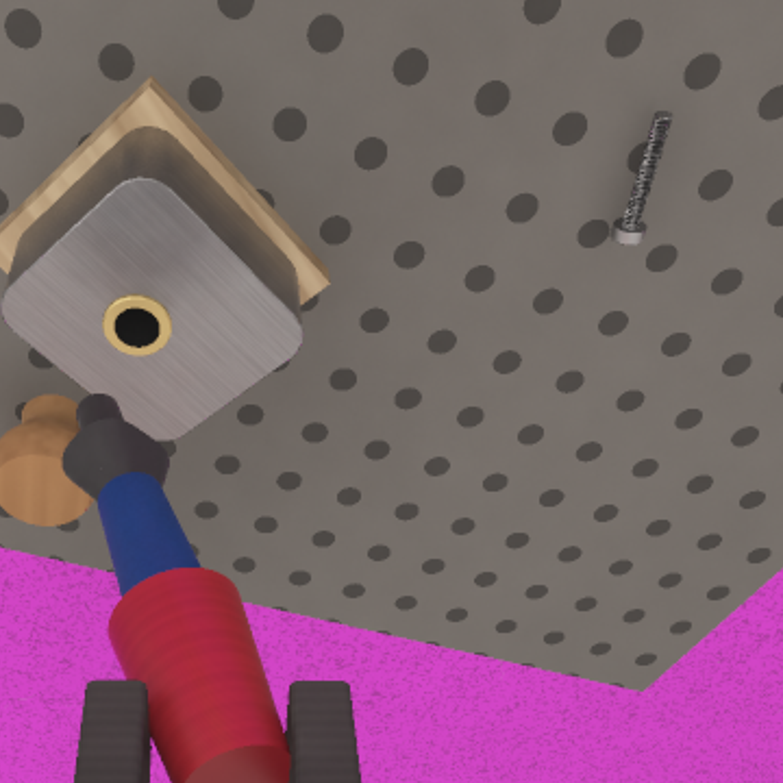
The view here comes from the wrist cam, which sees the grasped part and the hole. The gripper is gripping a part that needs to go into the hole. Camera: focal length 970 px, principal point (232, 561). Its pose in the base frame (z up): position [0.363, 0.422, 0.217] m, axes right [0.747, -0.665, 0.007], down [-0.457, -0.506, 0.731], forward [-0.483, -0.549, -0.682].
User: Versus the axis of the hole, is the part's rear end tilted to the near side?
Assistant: Yes
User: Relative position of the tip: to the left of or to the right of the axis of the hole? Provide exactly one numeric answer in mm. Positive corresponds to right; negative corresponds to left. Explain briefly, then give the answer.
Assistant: Tip at (97, 411), hole at (137, 328)
Gap along the axis ≈ 25.5 mm
Pushed straight in, it lands at (107, 340)
Its miss has a component of 28.3 px left
Scale that way ≈ 4.53 px/mm
Offset = 28.3 / 4.53 = 6.2 mm
Answer: -6.2
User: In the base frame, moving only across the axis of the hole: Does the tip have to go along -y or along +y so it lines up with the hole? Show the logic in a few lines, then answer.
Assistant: Move right ≈ 6.2 mm, along [0.61, -0.79, 0.00]
Move to the far side ≈ -4.3 mm, along [-0.79, -0.61, 0.00]
y: 6.2 × -0.79 + -4.3 × -0.61 = -2.3 mm
Answer: -y
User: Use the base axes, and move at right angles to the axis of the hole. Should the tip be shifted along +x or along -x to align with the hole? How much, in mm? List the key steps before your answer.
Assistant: Move right ≈ 6.2 mm, along [0.61, -0.79, 0.00]
Move to the far side ≈ -4.3 mm, along [-0.79, -0.61, 0.00]
x: 6.2 × 0.61 + -4.3 × -0.79 = 7.2 mm
Answer: 7.2 mm +x
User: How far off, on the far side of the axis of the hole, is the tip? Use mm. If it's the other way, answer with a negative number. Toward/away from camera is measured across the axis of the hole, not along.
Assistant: 4.3
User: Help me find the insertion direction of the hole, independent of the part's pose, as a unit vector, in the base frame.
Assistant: [0.00, 0.00, -1.00]
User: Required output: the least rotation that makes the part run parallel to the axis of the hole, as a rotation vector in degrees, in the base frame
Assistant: [-8, -15, 0]
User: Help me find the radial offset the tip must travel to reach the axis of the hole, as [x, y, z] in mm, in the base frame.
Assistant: [7.3, -2.3, 0.0]
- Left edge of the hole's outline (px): (114, 324)
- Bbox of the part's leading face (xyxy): [76, 393, 117, 428]
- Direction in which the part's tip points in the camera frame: [-0.30, -0.65, 0.70]
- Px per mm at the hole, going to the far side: 3.8
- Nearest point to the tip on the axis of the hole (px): (129, 398)
